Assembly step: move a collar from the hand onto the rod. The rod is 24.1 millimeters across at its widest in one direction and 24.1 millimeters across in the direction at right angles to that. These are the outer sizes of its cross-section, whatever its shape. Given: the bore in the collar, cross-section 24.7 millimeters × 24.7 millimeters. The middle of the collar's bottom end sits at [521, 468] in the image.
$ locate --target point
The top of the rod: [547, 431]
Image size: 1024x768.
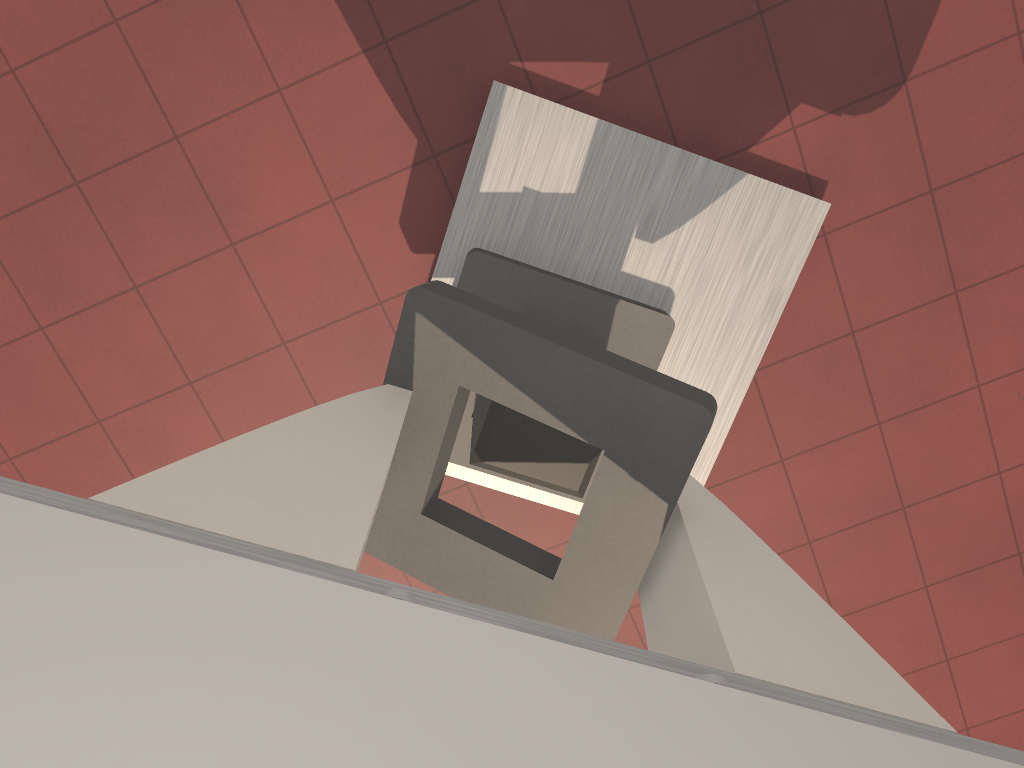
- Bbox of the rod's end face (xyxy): [481, 368, 614, 491]
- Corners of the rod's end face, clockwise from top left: [515, 368], [614, 400], [577, 491], [481, 462]
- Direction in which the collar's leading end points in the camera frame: [0.35, -0.28, 0.89]
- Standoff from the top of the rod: 21.8 mm
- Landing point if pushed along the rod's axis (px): [517, 423]
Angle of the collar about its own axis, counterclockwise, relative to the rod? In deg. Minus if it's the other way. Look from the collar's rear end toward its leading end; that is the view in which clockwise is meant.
1
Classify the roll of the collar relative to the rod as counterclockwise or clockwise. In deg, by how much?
Counterclockwise, 1 degree
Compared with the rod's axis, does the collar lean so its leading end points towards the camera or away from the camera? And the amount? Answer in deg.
Away, 3 degrees
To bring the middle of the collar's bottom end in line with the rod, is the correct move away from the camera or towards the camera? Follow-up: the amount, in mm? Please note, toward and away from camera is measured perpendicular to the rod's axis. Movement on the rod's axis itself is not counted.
Away, 2.6 mm
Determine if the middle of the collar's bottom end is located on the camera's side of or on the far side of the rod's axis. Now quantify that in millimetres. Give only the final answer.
Camera's side, 2.6 mm
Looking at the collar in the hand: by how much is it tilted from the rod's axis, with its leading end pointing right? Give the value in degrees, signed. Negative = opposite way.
22
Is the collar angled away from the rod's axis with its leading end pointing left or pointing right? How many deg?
Right, 22 degrees
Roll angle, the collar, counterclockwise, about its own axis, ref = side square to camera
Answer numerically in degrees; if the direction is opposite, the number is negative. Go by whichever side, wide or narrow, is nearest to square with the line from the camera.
20
